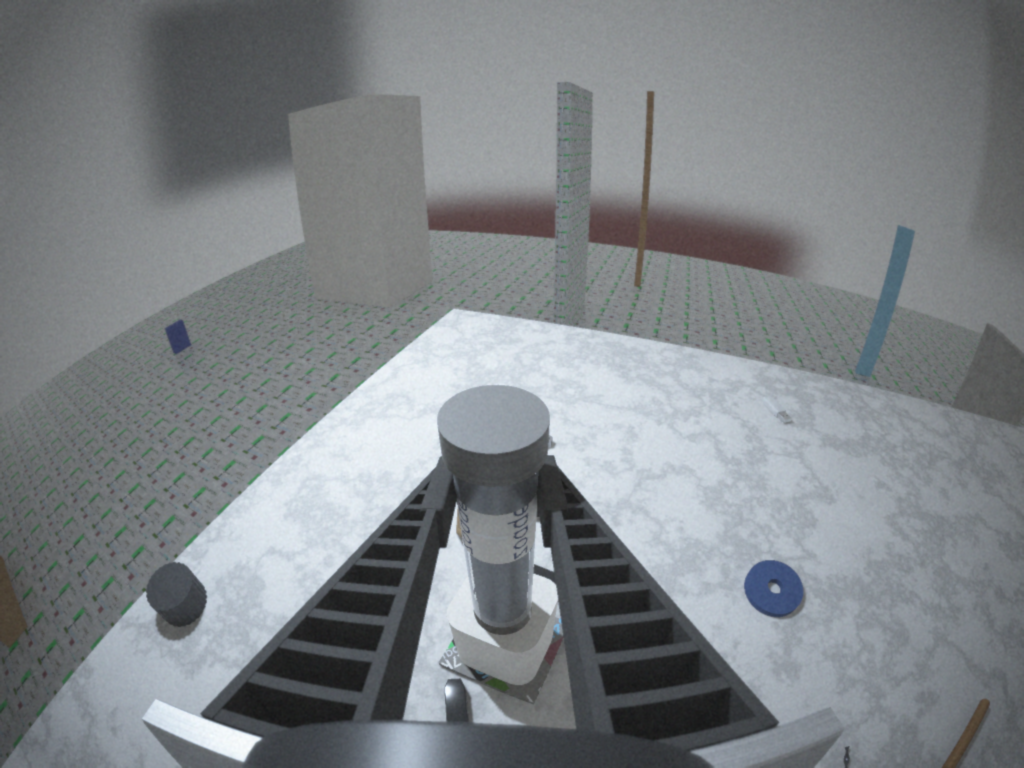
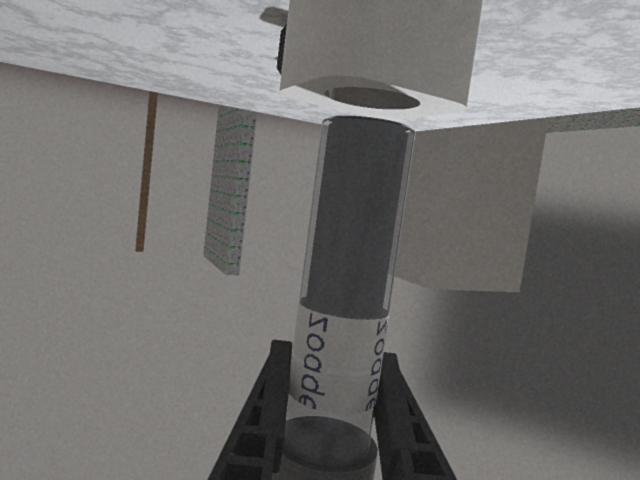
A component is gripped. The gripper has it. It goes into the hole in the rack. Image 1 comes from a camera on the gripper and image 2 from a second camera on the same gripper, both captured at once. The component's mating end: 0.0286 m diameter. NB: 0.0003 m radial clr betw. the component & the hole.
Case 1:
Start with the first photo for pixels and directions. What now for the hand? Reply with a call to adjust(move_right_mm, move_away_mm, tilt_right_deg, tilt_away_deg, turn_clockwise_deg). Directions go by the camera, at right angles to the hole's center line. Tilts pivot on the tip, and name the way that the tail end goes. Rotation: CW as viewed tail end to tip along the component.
adjust(0.0, 0.0, 0, 0, 0)
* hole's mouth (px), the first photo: (502, 609)
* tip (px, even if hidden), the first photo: (502, 602)
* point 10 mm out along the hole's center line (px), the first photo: (502, 600)
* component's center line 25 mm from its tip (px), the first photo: (500, 576)
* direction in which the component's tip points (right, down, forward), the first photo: [0.01, 0.84, 0.54]
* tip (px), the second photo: (368, 124)
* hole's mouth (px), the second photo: (372, 99)
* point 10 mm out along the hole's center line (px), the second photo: (367, 132)
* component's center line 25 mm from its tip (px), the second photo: (357, 205)
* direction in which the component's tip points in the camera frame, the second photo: [0.13, -0.99, -0.10]
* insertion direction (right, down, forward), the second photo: [0.12, -0.99, -0.10]
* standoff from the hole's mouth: 7.4 mm
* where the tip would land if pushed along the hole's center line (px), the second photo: (372, 99)
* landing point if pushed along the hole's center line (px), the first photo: (502, 609)
